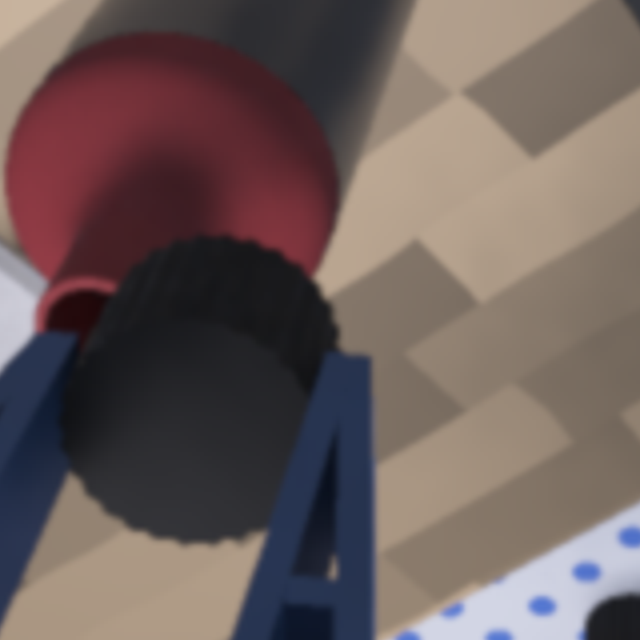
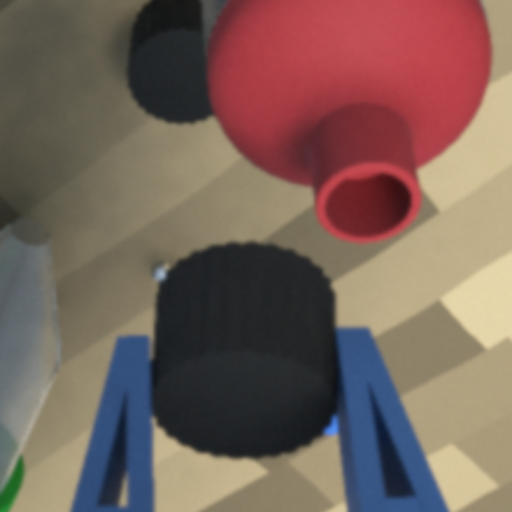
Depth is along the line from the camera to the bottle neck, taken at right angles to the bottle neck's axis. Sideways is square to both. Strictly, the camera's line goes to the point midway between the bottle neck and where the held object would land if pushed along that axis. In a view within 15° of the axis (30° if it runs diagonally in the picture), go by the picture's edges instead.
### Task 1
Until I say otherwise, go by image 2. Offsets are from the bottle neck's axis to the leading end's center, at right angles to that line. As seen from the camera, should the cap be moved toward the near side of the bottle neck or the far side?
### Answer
near

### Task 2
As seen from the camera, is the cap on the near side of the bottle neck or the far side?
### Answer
far

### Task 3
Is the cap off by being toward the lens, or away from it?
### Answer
Away from the lens, 3.8 mm.

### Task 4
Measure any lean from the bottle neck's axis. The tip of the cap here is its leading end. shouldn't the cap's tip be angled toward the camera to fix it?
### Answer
no

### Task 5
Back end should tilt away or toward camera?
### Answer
toward

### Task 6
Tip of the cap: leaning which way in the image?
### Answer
Right

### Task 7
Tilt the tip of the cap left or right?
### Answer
Left

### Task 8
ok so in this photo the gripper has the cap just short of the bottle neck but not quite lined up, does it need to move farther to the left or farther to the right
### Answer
farther to the right

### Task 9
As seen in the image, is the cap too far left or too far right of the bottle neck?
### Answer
Too far left
